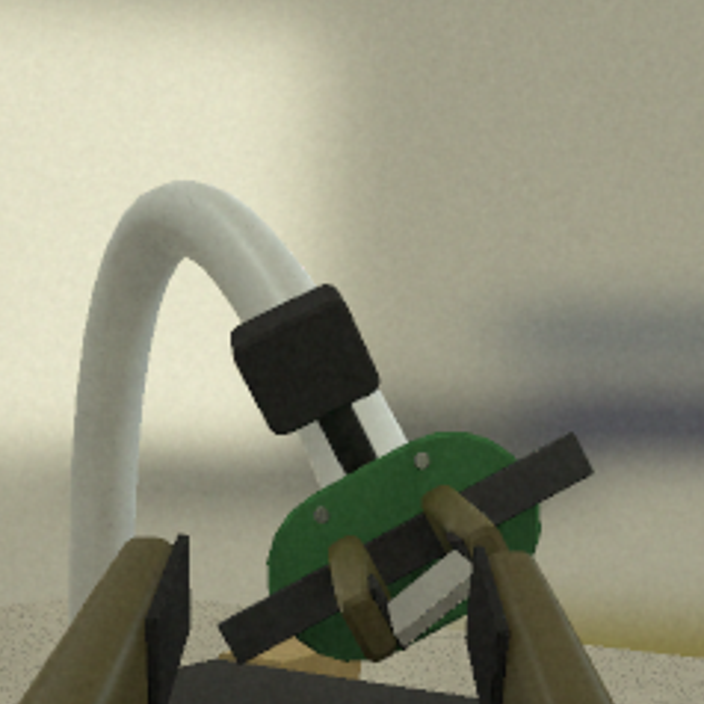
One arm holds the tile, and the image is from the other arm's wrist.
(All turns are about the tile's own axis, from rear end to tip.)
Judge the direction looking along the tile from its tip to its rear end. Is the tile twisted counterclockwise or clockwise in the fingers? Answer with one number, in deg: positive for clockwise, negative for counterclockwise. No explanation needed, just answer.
-11
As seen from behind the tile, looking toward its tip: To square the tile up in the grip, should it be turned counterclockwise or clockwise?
counterclockwise
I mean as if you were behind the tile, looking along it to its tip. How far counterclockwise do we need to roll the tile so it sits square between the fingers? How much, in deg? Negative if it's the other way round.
11
